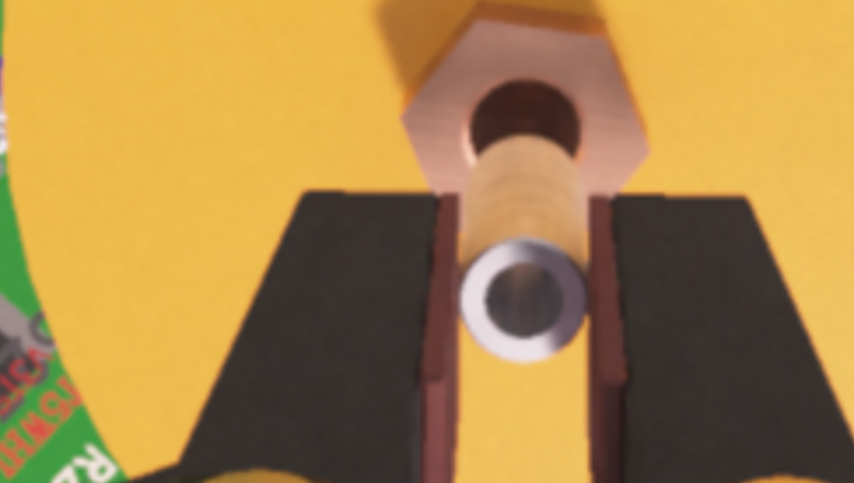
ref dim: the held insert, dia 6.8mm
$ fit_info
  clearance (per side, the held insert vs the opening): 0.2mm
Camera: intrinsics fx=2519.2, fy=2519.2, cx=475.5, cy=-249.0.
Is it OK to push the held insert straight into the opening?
Yes. It's lined up and straight, so guide it straight in.
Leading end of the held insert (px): [524, 192]
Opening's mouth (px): [525, 134]
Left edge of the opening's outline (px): [468, 134]
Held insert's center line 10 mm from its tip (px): [524, 251]
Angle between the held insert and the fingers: 0°
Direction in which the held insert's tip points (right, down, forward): [0.02, -0.15, 0.99]
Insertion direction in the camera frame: [0.02, -0.15, 0.99]
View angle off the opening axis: 17°
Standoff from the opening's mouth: 11 mm
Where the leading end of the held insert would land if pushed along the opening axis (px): [525, 135]
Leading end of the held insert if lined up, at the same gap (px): [524, 192]
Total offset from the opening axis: 0 mm
